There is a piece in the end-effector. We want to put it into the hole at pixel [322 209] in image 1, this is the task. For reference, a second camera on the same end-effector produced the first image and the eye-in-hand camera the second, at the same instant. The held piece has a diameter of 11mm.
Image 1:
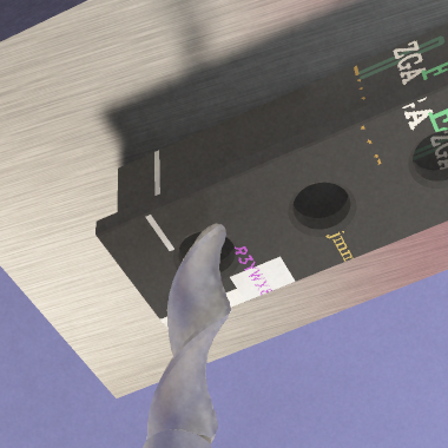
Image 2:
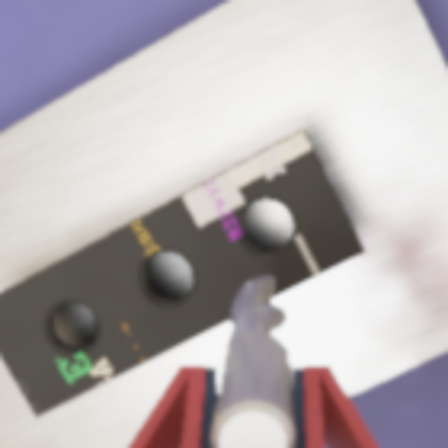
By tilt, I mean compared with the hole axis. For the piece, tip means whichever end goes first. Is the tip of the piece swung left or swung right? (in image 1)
It's swung right.
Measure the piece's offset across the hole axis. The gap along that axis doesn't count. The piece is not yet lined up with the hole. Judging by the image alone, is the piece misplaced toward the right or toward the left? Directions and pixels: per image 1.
Toward the left
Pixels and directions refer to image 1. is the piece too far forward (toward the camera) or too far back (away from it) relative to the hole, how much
too far forward, 4.7 mm
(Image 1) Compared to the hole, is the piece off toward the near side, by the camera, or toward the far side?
Toward the near side, 4.7 mm.
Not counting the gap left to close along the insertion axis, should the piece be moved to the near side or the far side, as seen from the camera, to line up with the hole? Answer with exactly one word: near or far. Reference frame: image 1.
far
